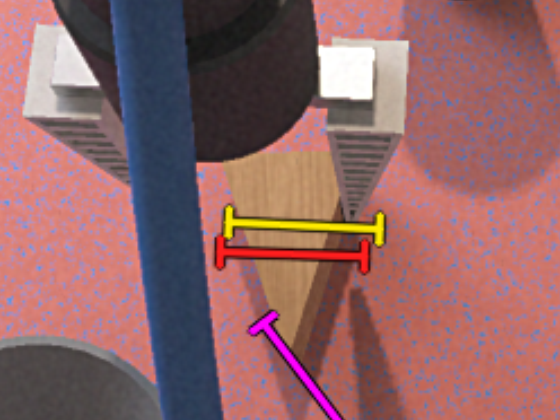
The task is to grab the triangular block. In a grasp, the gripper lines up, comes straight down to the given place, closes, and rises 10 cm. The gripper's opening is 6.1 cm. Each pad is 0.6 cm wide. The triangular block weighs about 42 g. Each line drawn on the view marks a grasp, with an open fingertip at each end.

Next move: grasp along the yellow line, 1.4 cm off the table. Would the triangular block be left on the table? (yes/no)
no
